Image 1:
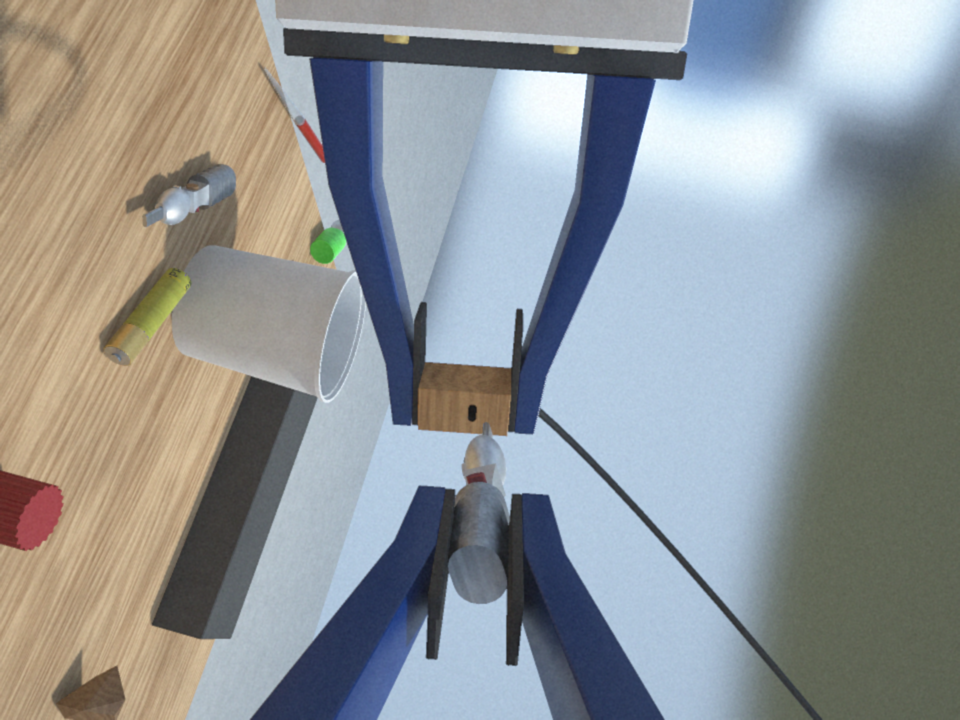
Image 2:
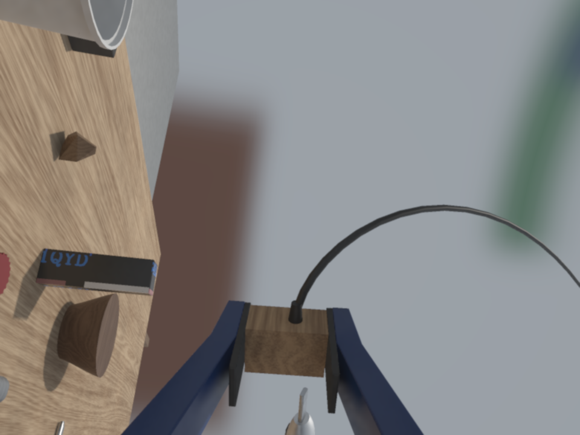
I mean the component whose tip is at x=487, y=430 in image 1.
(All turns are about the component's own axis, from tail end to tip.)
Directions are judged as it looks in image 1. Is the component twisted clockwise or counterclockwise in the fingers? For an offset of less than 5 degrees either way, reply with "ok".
counterclockwise
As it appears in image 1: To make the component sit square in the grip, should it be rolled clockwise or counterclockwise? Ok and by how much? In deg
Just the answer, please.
clockwise, 19 degrees
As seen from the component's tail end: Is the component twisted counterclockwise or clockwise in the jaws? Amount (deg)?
counterclockwise, 19 degrees
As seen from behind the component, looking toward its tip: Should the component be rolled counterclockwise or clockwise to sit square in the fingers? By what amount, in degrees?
clockwise, 19 degrees
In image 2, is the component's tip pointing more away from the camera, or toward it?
toward
